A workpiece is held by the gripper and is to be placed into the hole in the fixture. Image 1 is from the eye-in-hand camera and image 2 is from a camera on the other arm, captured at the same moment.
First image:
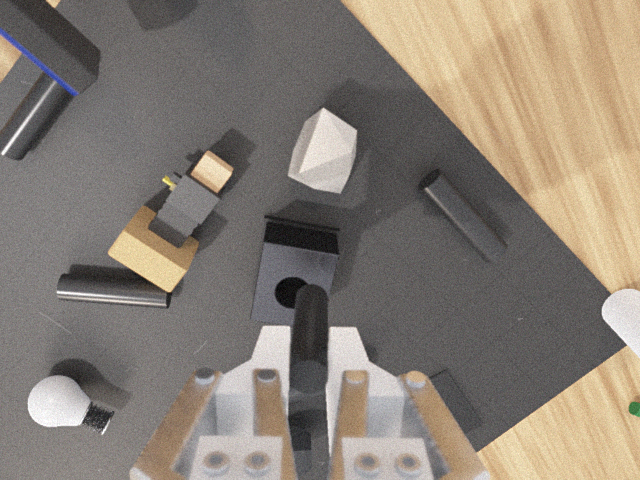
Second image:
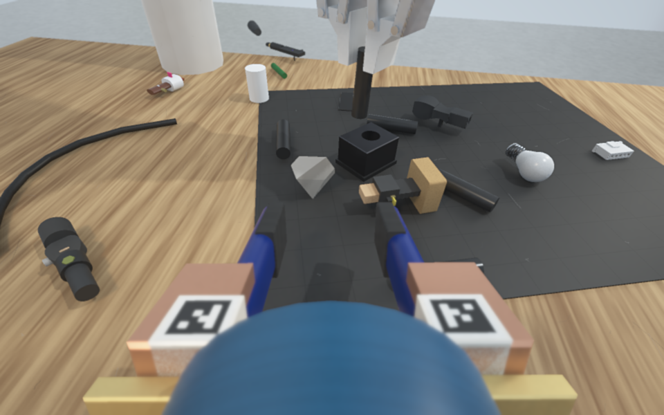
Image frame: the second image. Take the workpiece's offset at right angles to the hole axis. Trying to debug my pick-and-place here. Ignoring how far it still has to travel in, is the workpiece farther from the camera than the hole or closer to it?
Closer

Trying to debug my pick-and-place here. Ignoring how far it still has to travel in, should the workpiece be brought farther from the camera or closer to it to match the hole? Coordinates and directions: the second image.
Farther

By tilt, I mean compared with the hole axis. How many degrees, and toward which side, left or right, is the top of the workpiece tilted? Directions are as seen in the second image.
1.6 degrees, right

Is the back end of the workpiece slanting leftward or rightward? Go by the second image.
It slants rightward.

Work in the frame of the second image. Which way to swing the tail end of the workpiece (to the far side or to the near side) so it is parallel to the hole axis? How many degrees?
far side, 1.1 deg

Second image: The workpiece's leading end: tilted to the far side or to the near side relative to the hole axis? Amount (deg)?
far side, 1.1 deg
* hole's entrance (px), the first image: (292, 292)
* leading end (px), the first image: (311, 298)
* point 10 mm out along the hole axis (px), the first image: (292, 306)
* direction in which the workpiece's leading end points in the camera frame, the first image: [0.01, -0.40, 0.92]
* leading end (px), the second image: (359, 115)
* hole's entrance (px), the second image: (370, 135)
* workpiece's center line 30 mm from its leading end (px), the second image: (364, 73)
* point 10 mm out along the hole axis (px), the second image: (372, 123)
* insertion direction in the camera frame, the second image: [-0.03, 0.73, 0.68]
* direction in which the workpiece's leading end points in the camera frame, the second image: [-0.05, 0.71, 0.70]
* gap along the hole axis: 17.4 mm
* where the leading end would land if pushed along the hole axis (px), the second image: (357, 136)
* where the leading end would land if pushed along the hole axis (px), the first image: (311, 275)

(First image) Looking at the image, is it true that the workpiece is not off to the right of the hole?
No

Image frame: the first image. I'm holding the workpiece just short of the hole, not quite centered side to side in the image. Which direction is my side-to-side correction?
Leftward.

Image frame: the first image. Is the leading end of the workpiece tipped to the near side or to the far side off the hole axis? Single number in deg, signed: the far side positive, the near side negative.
0.1
